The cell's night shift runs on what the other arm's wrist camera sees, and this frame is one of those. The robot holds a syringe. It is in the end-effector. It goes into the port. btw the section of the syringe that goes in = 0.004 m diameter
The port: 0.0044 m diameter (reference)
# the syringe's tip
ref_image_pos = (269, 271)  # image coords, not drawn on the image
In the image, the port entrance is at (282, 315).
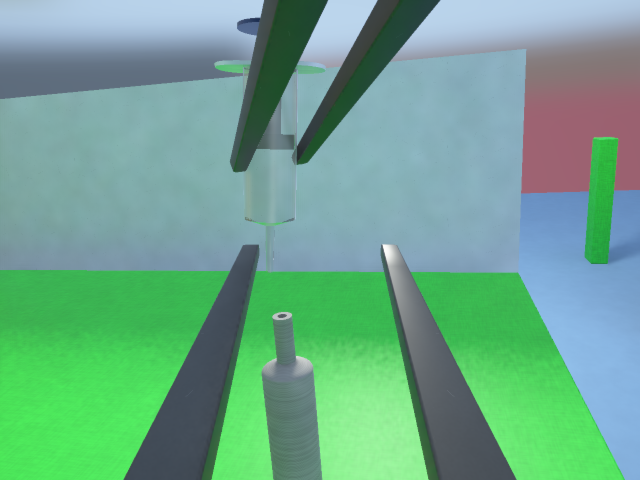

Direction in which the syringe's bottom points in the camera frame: [-0.02, 0.98, 0.20]
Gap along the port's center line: 21 mm
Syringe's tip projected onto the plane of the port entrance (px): (274, 315)
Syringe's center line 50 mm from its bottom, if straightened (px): (258, 157)
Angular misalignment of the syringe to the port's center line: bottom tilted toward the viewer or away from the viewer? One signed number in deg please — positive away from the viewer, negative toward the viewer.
-2
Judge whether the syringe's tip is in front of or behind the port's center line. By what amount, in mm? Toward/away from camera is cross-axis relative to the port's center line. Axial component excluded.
Behind, 2 mm
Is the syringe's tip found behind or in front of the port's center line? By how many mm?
Behind, 2 mm
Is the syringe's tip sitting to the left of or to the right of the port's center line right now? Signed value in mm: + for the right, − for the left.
-4
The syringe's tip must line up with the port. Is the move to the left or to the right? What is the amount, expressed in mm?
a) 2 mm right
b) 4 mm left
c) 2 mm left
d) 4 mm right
d
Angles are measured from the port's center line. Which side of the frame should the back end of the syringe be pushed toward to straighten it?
Left
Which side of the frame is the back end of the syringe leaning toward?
Right
